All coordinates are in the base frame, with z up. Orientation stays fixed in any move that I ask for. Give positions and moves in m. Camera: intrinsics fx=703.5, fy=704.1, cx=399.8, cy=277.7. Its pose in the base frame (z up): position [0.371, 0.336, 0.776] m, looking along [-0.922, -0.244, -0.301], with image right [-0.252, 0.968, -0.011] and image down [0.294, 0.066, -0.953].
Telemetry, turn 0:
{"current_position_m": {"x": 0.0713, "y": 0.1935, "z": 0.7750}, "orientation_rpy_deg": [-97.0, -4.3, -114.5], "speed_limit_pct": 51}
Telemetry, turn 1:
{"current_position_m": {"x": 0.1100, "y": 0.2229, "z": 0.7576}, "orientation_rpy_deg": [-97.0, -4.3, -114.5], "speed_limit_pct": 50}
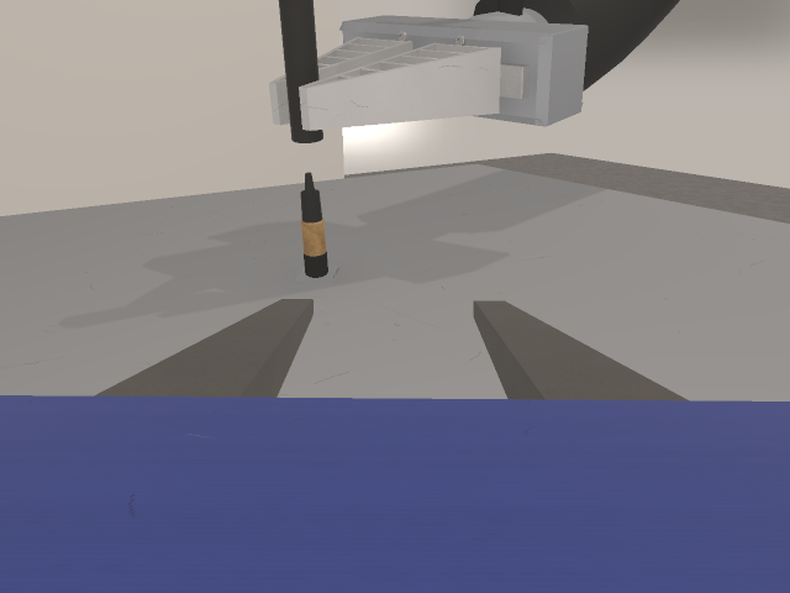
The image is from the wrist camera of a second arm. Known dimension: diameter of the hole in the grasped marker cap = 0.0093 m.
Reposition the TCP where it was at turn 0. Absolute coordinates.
{"x": 0.0713, "y": 0.1935, "z": 0.7750}
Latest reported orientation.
[-97.0, -4.3, -114.5]
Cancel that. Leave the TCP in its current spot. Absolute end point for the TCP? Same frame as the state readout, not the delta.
{"x": 0.1100, "y": 0.2229, "z": 0.7576}
